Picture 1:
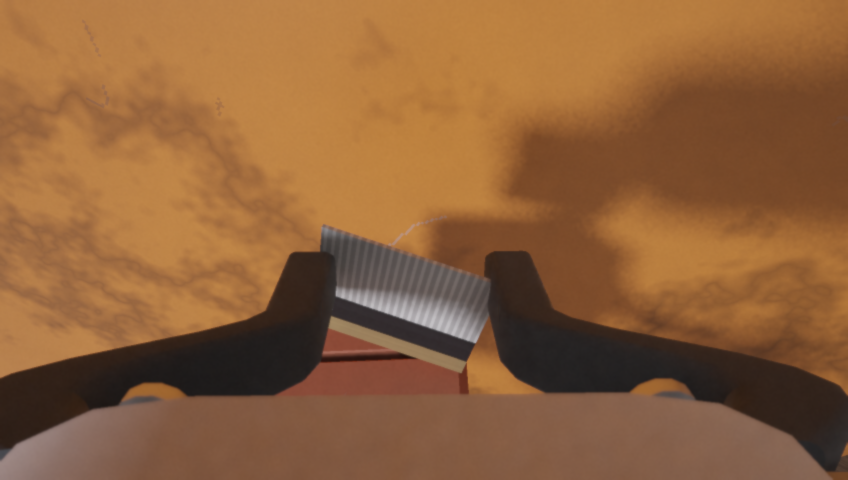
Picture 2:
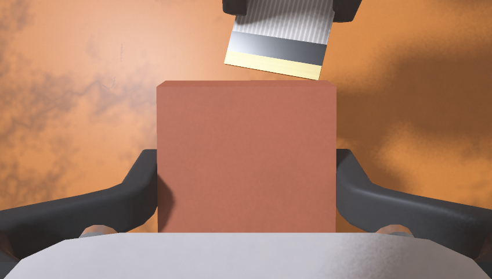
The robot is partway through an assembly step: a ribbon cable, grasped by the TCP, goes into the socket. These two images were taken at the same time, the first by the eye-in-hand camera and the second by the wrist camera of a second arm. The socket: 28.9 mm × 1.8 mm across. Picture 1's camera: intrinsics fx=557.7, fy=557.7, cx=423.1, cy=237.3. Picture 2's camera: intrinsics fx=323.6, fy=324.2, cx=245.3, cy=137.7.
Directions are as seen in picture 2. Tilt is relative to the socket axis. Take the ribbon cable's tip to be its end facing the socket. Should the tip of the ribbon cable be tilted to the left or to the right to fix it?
The tip should be tilted to the right.
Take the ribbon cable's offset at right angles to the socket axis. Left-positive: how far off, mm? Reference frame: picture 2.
-4.6 mm
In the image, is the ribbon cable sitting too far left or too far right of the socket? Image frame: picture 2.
Right
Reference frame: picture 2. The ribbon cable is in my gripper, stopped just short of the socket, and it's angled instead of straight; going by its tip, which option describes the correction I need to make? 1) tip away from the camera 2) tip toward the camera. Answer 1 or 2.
1
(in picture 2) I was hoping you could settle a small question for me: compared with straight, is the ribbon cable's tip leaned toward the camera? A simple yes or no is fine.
Yes
